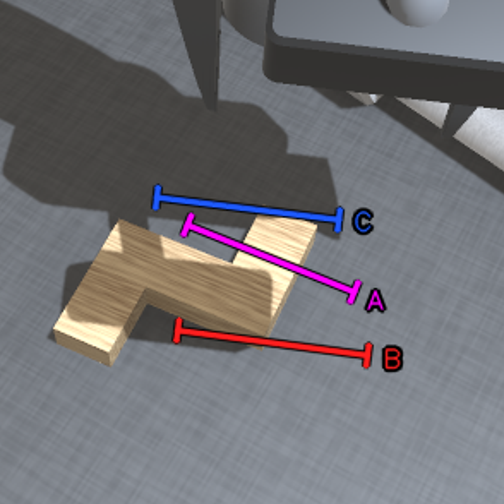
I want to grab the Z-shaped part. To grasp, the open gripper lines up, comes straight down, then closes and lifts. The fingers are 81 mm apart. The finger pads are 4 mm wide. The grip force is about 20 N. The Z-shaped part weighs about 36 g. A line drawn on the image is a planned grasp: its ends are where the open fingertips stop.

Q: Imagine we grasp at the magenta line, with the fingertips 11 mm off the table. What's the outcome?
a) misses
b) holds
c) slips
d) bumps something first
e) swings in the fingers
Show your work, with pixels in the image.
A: Open fingertips: [187, 224] and [354, 292]
Way in: clear.
The fingers overlap it by 4 mm from their tips.
Width at the pads: 25 mm
Once gripped, the pads press on it head-on.
Weight: about 36 g
Center of mass: [189, 283], 37 mm horizontally from the middle of where it's gripped
The pads can hold that.
Answer: b
